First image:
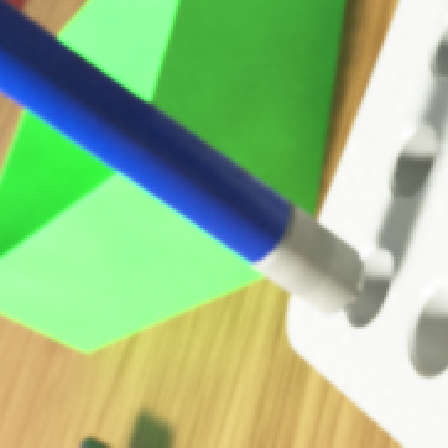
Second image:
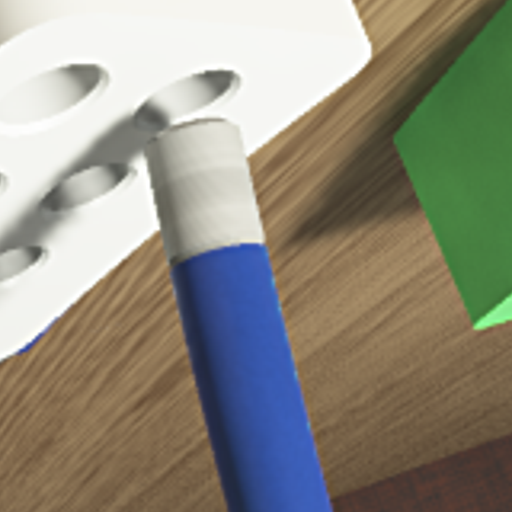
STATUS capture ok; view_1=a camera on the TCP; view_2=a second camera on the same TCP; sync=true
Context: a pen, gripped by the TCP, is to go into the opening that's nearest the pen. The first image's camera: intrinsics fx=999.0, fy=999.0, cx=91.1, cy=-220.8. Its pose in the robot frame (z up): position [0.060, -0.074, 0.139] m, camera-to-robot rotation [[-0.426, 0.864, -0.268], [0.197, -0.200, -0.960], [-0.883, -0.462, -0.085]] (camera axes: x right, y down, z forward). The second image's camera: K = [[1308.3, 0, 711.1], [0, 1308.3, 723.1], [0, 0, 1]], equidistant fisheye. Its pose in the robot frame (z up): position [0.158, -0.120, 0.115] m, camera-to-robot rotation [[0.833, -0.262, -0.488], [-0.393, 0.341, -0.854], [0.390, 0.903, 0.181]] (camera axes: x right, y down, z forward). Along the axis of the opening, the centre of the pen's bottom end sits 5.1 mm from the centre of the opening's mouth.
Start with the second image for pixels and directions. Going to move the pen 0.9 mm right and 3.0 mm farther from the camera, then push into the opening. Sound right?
No. Tilt the pen's back end 9° right and 3° closer to the camera, pivoting on its leading end. Then make that move, and push it straight in.
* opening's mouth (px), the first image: (367, 284)
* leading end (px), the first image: (343, 284)
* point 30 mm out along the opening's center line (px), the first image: (195, 200)
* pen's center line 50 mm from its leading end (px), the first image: (74, 95)
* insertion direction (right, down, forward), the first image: [0.88, 0.46, 0.09]
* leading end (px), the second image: (190, 133)
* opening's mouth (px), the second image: (187, 101)
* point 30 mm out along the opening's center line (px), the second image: (281, 337)
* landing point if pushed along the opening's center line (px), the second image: (175, 94)
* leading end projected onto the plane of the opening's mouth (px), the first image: (373, 298)
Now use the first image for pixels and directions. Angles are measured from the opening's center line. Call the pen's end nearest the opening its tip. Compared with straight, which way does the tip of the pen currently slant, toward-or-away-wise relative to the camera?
Away from the camera
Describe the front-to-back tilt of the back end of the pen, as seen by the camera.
Leaning toward the camera
